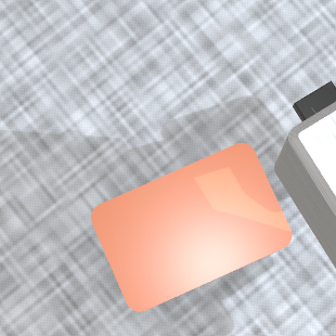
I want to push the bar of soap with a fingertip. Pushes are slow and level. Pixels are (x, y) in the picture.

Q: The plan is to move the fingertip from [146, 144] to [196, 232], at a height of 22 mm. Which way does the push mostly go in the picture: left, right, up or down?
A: down

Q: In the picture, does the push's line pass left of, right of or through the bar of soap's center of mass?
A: Through it

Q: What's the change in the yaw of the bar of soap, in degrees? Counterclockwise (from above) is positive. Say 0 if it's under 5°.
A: 0
